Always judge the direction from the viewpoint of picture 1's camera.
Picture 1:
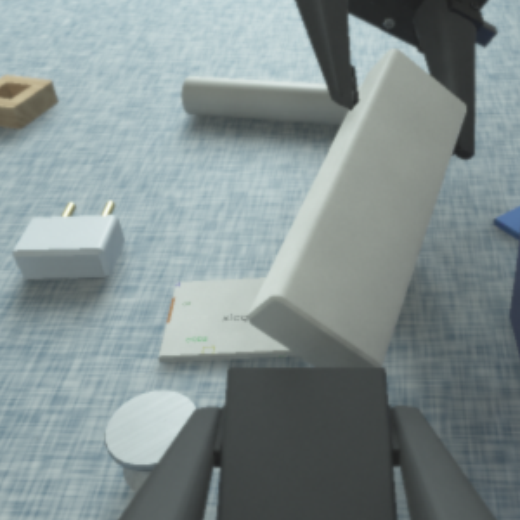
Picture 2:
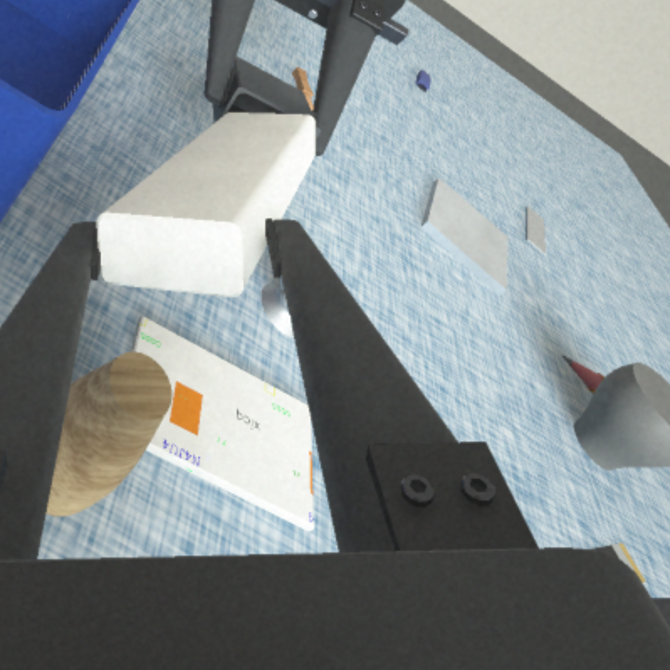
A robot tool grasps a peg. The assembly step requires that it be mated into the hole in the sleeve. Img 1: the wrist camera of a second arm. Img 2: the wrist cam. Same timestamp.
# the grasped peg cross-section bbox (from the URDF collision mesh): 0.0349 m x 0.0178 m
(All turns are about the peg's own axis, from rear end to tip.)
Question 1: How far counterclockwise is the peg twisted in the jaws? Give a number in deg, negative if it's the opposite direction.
-1.7

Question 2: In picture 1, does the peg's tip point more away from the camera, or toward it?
Toward
